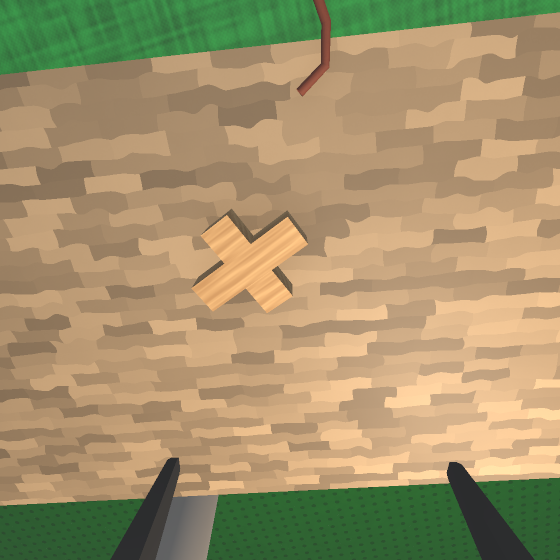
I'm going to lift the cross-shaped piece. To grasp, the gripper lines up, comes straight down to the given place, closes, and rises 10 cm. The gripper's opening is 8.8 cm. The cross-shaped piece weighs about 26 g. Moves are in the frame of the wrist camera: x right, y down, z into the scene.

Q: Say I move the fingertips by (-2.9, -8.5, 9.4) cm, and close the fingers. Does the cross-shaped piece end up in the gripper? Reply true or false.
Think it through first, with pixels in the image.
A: Open fingertips: (176, 239) and (323, 240)
Their height above the table: 1.1 cm
Way in: clear.
The fingers overlap it by 0.8 cm from their tips.
Width at the pads: 6.1 cm
Once gripped, the pads press on it head-on.
Weight: about 26 g
Center of mass: (249, 261), 1.5 cm horizontally from the middle of where it's gripped
The pads can hold that.
Answer: true
